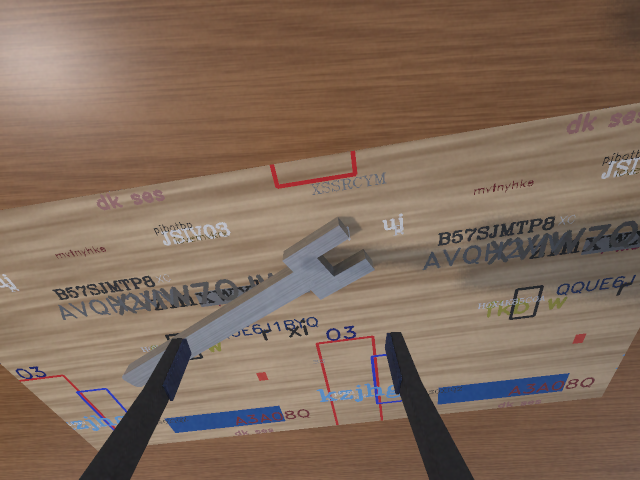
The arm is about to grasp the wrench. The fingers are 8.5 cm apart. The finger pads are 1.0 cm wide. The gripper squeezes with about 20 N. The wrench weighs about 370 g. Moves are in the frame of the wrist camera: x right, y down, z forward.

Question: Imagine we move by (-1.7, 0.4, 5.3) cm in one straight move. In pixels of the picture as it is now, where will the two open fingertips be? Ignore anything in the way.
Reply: (198, 322) and (339, 318)

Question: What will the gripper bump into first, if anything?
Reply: Nothing
